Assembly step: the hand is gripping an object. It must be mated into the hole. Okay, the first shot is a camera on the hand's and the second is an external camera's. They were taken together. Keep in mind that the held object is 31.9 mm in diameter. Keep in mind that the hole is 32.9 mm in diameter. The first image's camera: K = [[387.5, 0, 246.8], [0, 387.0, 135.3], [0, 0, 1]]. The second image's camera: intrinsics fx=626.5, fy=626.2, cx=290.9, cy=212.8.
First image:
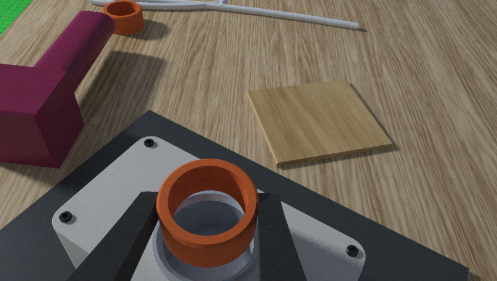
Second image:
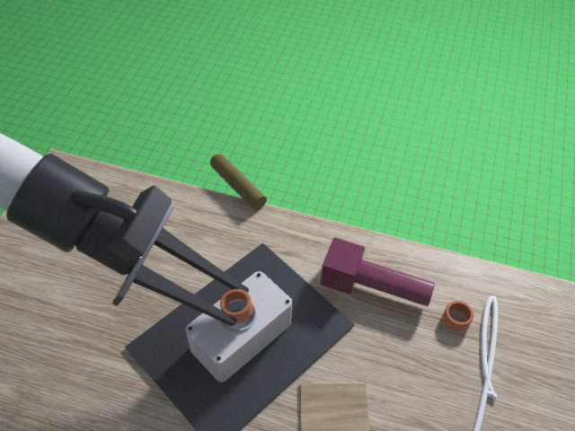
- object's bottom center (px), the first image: (209, 221)
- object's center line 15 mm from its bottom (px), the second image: (235, 302)
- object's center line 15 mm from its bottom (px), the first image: (208, 199)
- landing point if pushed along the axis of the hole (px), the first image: (209, 235)
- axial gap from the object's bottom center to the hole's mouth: 8.8 mm
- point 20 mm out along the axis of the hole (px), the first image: (208, 203)
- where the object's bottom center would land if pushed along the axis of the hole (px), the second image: (237, 313)
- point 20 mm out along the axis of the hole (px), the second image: (236, 304)
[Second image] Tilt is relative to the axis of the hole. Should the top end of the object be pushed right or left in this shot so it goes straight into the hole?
Right.
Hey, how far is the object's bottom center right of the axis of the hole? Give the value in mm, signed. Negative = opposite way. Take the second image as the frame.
0.1
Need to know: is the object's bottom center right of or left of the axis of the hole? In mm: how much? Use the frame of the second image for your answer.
right, 0.1 mm
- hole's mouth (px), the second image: (237, 313)
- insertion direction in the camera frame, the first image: [-0.07, 0.70, 0.71]
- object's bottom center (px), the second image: (237, 309)
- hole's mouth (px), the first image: (208, 235)
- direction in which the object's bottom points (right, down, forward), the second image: [0.07, 0.64, 0.77]
